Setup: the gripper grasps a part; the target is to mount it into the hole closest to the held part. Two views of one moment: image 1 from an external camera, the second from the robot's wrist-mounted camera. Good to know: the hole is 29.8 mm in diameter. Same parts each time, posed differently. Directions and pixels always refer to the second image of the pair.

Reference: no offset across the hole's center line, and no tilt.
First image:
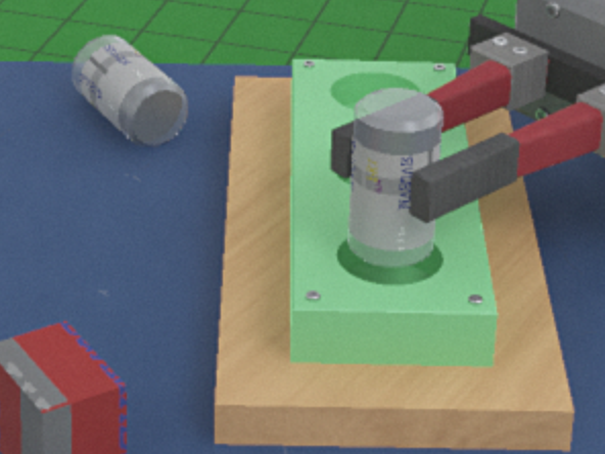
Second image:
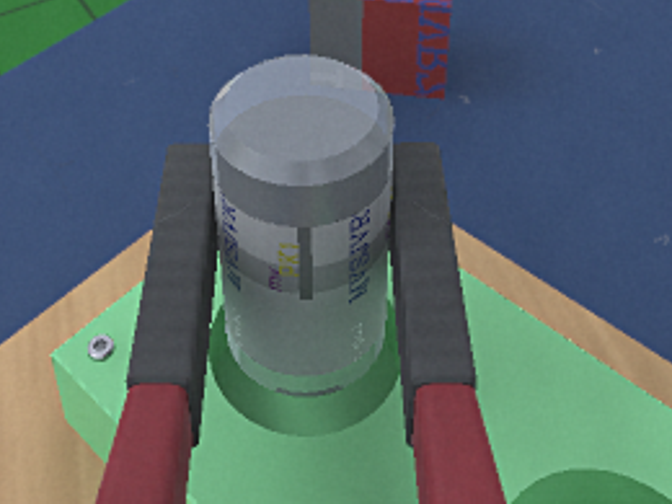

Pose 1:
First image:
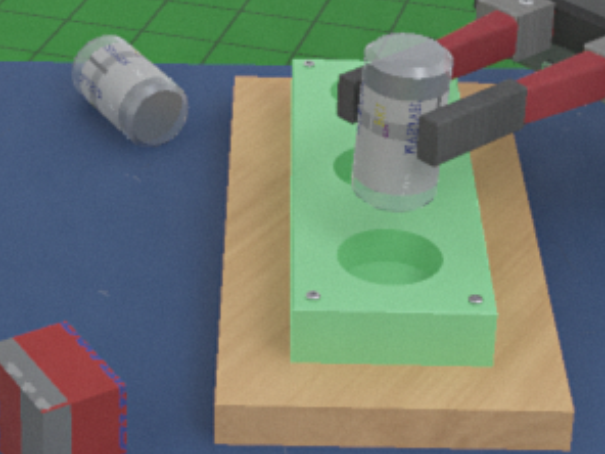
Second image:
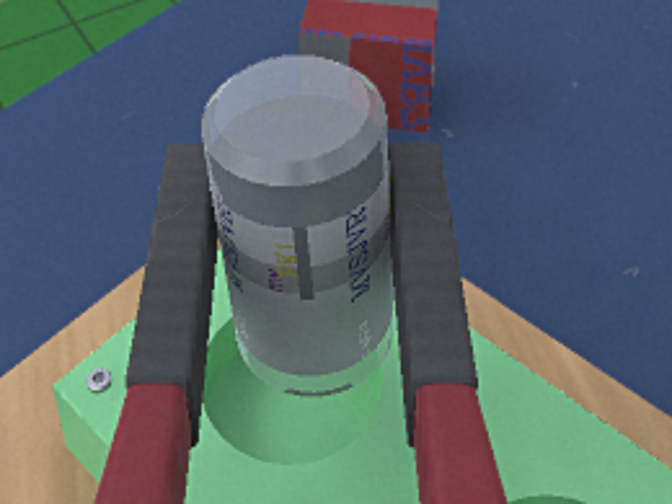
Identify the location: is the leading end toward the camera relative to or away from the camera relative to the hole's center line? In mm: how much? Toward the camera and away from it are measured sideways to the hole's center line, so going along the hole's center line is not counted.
toward, 4.4 mm
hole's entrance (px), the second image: [290, 373]

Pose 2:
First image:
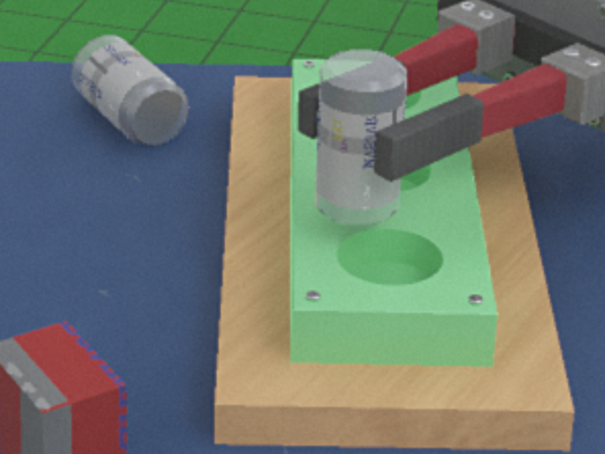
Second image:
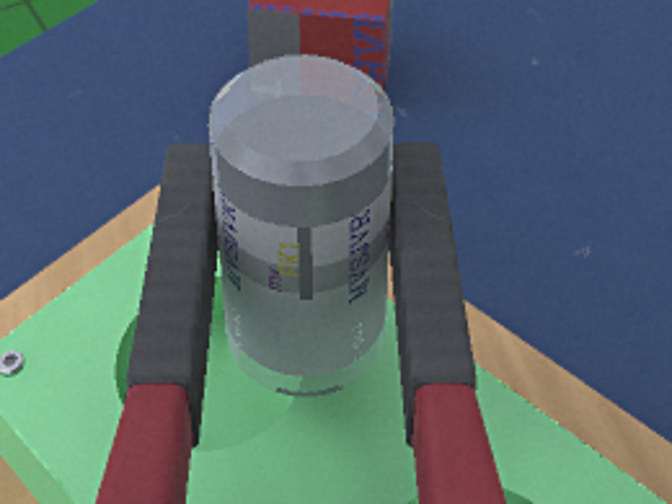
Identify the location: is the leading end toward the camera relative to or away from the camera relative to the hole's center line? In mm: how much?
toward, 2.8 mm
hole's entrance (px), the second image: [210, 356]
